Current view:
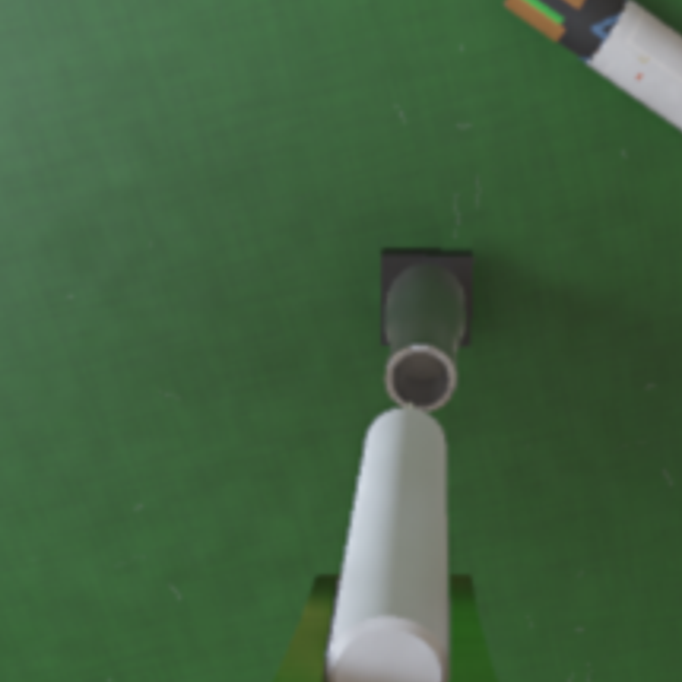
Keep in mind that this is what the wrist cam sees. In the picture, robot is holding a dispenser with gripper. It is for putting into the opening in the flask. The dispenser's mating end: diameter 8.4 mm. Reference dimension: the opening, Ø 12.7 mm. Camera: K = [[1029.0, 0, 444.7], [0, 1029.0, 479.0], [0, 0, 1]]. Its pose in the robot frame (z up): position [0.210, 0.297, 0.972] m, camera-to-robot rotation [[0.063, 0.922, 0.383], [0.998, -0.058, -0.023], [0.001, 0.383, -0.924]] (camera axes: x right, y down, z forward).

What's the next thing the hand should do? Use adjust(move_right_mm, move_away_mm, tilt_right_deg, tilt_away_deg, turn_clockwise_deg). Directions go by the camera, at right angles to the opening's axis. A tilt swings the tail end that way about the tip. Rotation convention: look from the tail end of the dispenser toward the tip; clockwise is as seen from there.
adjust(1.9, -0.3, 0, 0, 0)

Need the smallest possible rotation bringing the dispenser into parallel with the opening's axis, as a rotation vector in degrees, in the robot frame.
[0, 0, 0]

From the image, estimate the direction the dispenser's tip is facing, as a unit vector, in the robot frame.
[0.00, -0.01, -1.00]

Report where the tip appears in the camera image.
[409, 407]

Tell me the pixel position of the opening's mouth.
[420, 380]

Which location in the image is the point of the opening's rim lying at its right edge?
[449, 382]

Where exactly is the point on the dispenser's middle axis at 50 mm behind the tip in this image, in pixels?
[400, 509]

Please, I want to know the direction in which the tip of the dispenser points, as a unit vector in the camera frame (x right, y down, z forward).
[-0.01, -0.39, 0.92]

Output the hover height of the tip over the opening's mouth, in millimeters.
18.3 mm

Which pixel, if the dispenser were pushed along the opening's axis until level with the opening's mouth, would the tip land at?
[411, 380]

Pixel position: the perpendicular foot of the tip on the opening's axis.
[418, 406]
